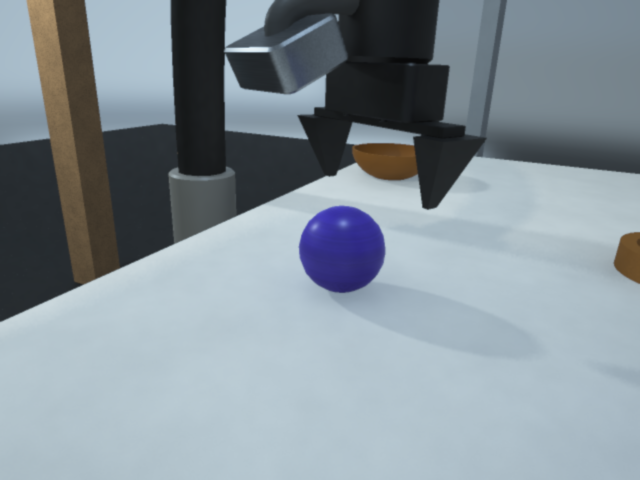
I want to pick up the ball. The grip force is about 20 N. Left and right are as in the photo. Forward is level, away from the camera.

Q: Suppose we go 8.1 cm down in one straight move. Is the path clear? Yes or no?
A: No
